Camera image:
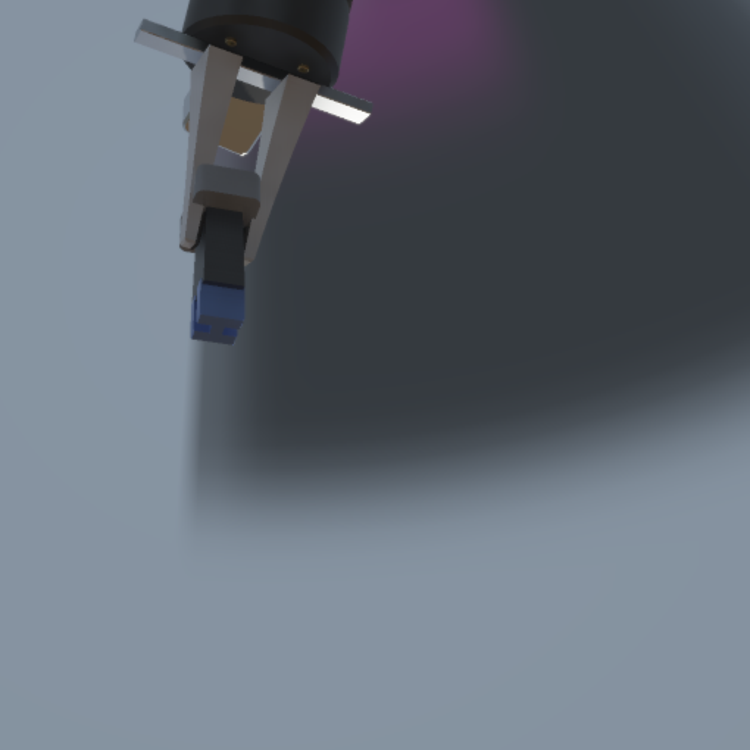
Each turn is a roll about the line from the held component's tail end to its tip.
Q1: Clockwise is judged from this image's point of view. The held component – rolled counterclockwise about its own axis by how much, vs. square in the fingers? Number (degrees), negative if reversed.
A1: 9

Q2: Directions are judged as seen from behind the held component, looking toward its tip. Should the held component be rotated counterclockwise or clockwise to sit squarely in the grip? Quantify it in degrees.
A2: Counterclockwise, 9°

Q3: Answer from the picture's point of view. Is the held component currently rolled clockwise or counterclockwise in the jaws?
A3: Counterclockwise
